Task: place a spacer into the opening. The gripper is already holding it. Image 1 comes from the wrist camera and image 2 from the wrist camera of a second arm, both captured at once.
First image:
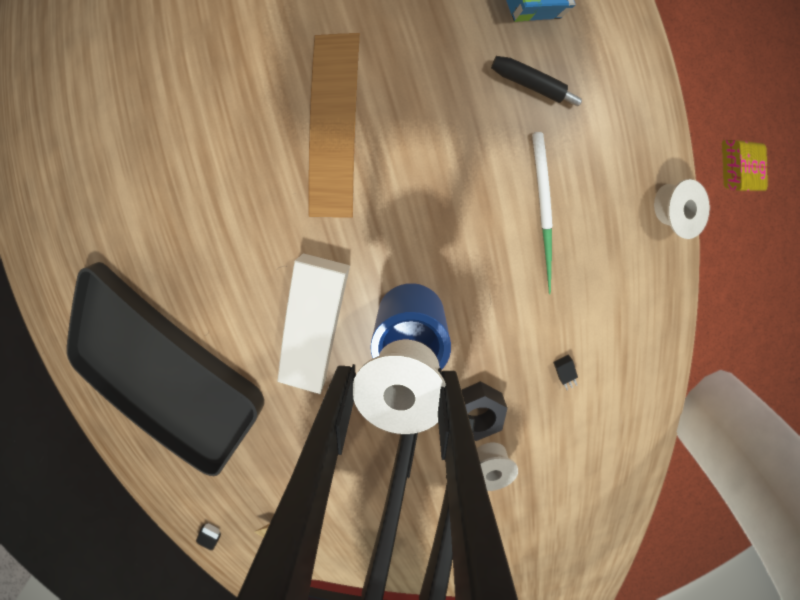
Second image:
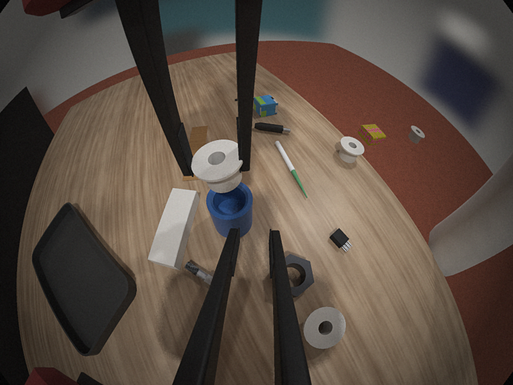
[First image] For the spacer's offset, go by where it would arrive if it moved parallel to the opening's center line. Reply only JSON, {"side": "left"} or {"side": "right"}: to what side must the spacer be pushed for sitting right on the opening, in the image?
{"side": "right"}
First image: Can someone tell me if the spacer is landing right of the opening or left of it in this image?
It's landing left of it.
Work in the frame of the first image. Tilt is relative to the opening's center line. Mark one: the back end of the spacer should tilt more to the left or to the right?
right
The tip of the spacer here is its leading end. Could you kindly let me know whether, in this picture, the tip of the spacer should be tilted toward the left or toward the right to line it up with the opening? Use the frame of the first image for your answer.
The tip should be tilted toward the left.
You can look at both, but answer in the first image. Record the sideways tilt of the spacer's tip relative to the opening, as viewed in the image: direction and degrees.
Right, 8°
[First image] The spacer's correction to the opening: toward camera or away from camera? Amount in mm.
Away from camera, 3.7 mm.
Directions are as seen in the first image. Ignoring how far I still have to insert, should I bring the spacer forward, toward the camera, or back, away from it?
I should bring it back.
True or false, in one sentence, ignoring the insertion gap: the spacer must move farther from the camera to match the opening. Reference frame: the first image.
True, it must move farther from the camera.
